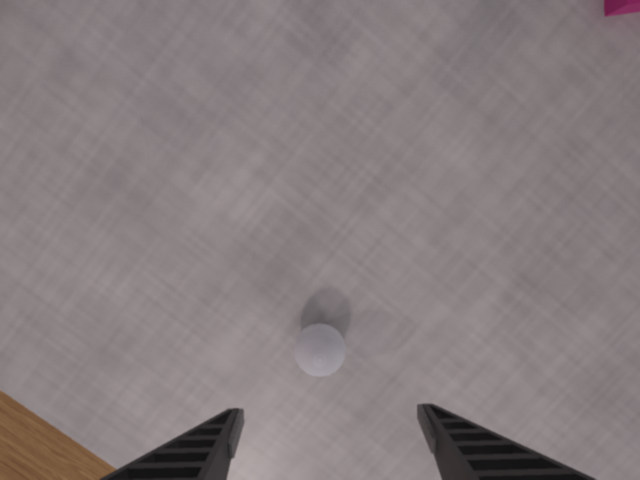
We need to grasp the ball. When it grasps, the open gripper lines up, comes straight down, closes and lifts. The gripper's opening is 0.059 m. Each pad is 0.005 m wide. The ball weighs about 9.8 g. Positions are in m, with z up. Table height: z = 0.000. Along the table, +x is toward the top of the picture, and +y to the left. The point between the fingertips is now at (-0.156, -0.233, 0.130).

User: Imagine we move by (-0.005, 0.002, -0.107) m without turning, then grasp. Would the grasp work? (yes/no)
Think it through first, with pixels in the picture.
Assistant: Open fingertips: (272, 321) and (372, 319)
Their height above the table: 0.023 m
Way in: clear.
Between the pads: nothing. They close 0.005 m to the side of it.
Answer: no

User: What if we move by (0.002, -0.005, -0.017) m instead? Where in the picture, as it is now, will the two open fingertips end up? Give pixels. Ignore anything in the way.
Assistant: (263, 385) and (418, 381)

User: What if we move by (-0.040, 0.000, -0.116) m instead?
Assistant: (277, 370) and (371, 367)

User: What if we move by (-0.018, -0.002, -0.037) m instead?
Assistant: (264, 406) and (400, 403)

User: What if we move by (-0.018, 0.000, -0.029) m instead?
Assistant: (257, 416) and (399, 412)

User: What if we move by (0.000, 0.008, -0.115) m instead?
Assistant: (263, 308) and (360, 306)

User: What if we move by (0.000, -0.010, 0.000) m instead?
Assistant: (273, 415) and (445, 410)

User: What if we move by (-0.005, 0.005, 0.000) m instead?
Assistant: (230, 428) and (402, 423)
